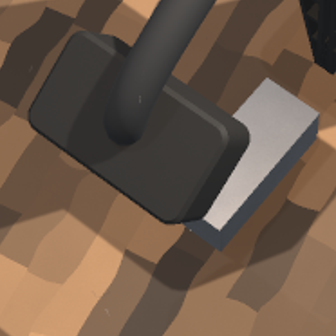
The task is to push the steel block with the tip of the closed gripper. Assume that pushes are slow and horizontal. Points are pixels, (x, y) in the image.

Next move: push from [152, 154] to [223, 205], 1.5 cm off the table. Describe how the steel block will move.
It slides, and turns counterclockwise by about 35° (seen from above).
